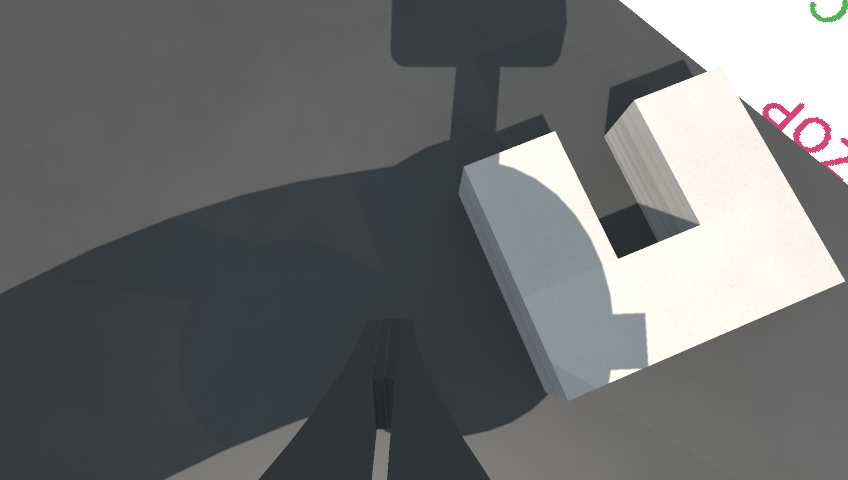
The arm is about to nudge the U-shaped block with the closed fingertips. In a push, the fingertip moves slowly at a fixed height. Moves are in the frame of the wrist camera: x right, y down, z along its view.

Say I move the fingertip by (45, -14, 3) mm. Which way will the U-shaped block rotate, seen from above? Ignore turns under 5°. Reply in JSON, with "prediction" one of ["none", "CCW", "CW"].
{"prediction": "none"}
